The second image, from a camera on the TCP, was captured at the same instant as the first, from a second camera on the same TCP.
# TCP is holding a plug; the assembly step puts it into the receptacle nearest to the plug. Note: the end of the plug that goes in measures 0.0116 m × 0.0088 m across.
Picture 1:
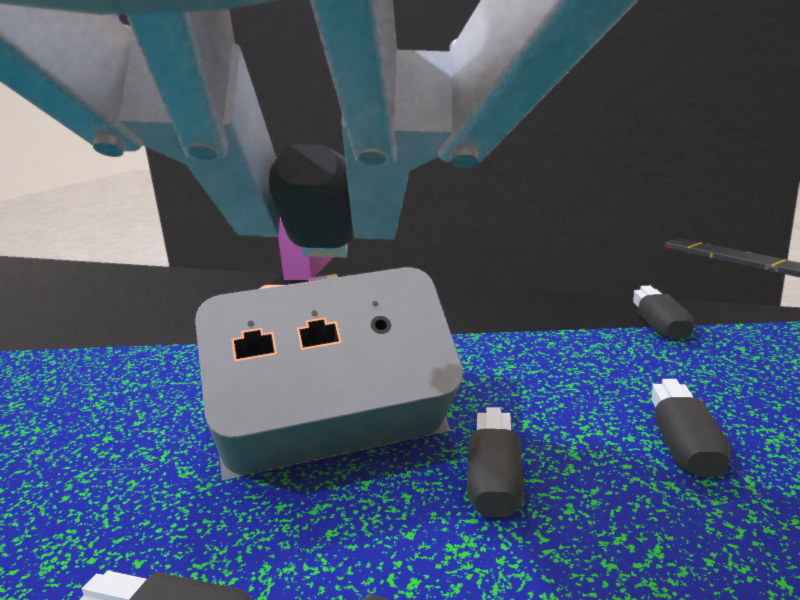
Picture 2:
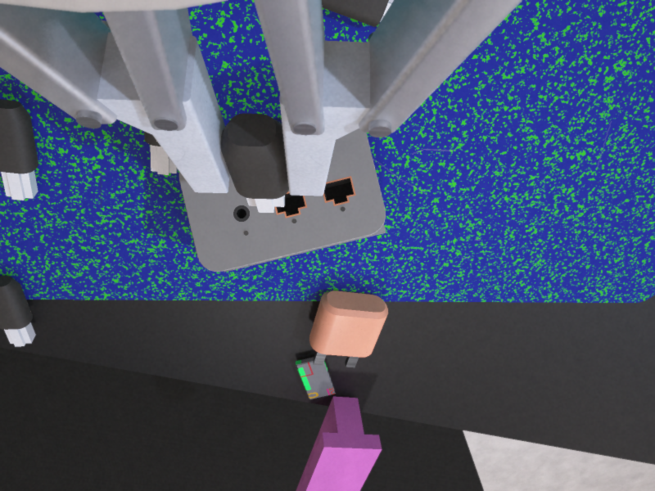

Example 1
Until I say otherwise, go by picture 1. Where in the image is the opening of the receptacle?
(319,335)

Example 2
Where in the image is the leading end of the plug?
(326,245)

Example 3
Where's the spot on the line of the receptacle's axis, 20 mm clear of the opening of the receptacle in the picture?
(319,303)

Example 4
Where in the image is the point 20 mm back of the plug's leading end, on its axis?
(319,215)

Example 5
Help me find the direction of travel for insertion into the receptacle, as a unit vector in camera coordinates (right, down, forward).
[-0.12, 0.54, 0.83]

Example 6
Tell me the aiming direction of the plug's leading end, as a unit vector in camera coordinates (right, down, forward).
[-0.04, 0.29, 0.96]

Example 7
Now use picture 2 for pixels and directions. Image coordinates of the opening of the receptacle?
(289,201)

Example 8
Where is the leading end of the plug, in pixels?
(267,197)

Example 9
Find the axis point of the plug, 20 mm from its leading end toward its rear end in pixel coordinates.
(261,172)

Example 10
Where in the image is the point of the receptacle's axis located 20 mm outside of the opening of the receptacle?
(282,197)

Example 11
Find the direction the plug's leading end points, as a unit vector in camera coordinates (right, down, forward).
[-0.04, 0.29, 0.96]

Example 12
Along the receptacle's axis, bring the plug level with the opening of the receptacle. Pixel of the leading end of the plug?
(286,207)

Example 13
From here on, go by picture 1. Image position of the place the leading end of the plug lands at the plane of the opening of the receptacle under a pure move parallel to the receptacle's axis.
(323,329)

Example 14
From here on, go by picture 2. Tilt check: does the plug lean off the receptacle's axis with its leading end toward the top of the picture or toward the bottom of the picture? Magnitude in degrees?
16° down

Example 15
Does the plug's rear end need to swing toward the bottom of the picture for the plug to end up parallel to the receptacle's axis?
yes

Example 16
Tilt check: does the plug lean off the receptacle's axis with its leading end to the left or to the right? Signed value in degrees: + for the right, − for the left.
-5

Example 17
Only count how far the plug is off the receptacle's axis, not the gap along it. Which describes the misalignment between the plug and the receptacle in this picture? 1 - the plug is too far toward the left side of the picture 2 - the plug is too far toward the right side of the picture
1

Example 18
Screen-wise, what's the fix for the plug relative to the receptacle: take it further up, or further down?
Take it further up on the screen.

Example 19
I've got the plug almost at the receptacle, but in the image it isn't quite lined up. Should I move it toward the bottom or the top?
top

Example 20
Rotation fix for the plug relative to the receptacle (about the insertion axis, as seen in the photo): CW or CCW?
CCW

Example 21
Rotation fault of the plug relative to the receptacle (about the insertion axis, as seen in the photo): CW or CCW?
CW
